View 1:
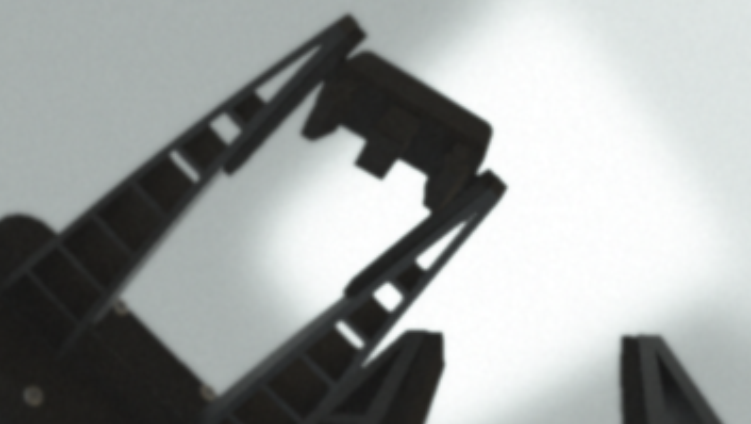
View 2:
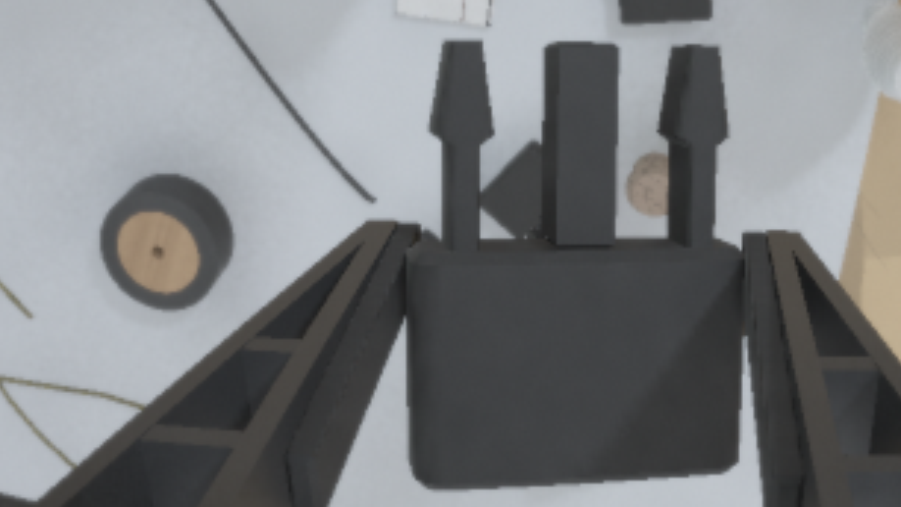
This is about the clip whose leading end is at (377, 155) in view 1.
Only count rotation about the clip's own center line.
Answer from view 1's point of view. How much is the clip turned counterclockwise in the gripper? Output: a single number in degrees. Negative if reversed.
17
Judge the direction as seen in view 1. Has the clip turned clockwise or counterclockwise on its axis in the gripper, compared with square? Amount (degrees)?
17° counterclockwise
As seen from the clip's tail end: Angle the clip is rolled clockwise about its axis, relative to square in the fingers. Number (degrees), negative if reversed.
17
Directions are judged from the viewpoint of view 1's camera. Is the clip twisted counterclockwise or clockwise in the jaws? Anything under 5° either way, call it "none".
Counterclockwise
